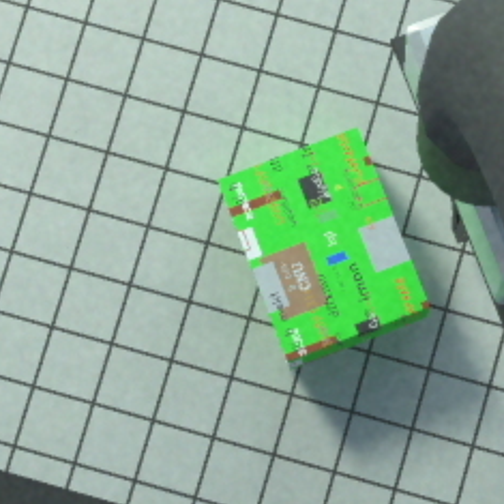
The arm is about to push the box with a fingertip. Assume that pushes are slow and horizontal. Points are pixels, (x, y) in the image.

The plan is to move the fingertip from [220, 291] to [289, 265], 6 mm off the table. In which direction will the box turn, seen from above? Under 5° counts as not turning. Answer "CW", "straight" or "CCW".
straight

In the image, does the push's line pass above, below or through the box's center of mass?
Through it

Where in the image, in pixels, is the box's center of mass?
[323, 249]

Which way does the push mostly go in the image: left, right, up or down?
right
